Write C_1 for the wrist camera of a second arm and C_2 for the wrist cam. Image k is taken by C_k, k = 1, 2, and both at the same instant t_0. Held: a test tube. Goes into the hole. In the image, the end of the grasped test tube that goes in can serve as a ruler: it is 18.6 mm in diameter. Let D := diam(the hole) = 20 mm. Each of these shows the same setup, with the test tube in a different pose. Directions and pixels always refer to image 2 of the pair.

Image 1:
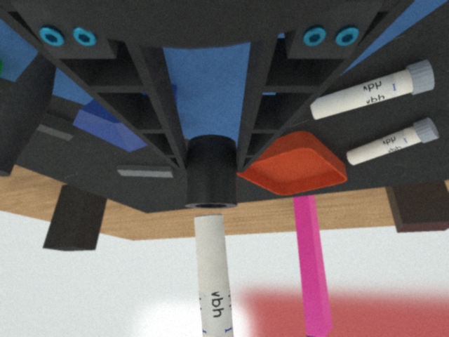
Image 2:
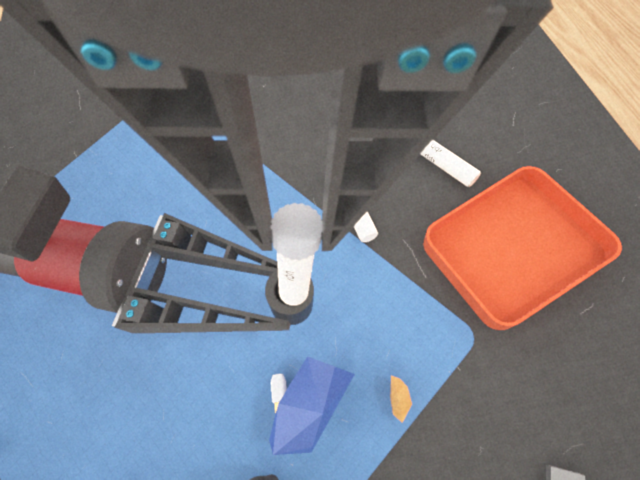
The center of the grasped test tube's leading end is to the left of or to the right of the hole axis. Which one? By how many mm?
3 mm right
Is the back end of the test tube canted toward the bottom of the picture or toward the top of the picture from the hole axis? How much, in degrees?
5° up

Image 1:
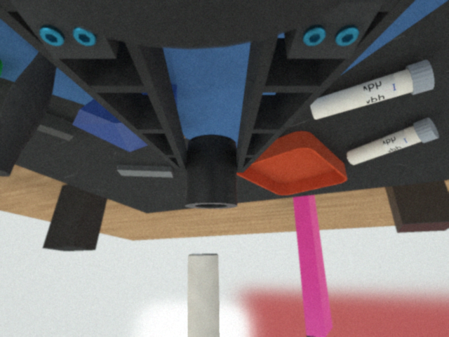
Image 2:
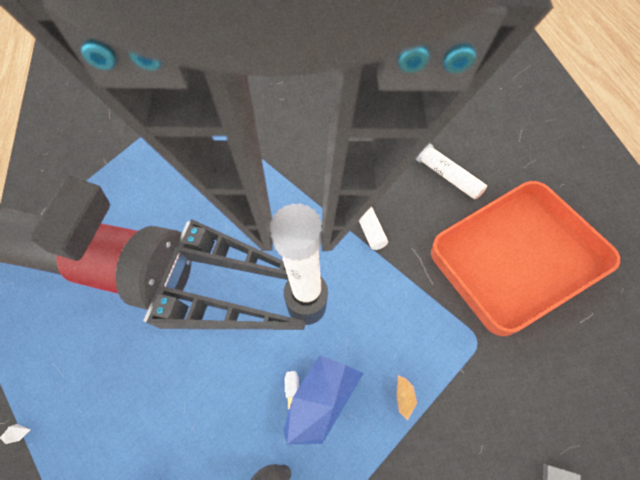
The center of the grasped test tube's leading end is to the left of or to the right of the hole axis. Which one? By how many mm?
1 mm right
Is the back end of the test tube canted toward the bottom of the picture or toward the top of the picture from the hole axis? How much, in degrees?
2° up

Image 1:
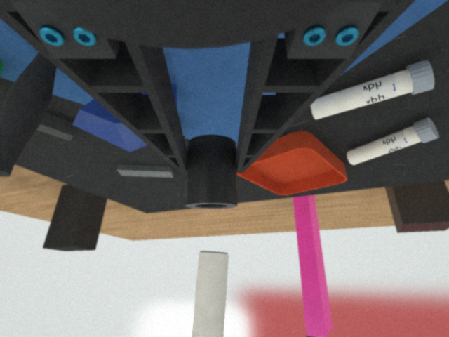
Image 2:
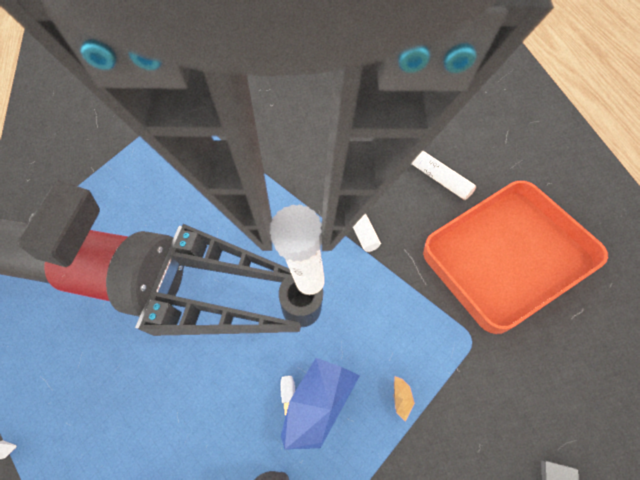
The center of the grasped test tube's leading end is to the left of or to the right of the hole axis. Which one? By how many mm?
7 mm right
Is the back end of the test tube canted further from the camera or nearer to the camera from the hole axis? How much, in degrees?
3° nearer

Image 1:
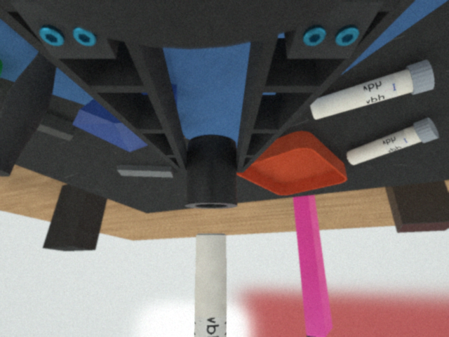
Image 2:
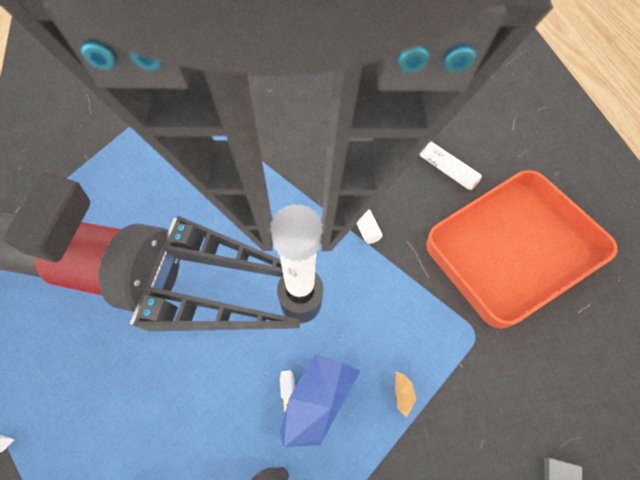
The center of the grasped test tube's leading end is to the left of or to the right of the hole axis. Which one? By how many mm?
0 mm
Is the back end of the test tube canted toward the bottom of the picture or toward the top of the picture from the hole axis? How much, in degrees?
0°

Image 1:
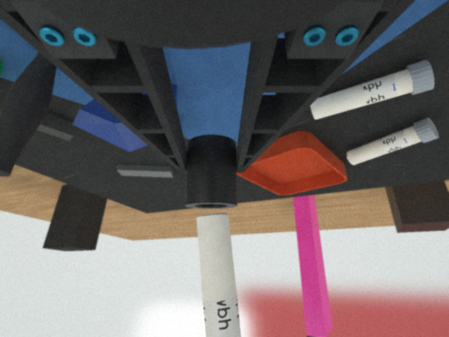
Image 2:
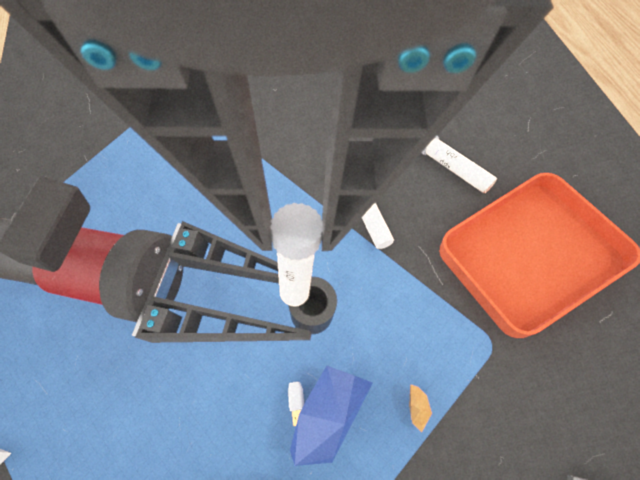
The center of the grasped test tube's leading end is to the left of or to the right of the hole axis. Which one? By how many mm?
12 mm left
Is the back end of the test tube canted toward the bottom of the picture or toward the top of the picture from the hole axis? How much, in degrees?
5° up

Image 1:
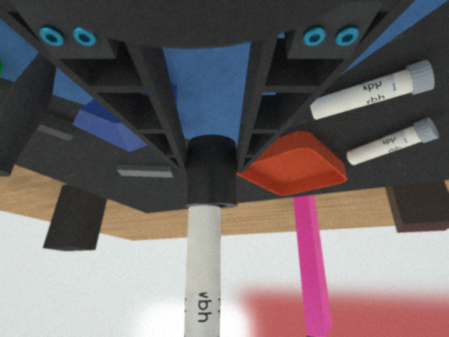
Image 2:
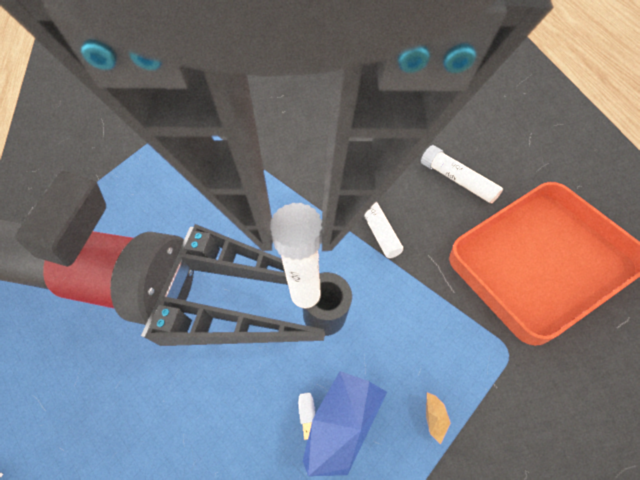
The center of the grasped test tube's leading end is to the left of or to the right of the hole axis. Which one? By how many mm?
14 mm left
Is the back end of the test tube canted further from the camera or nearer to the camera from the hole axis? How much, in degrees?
0°
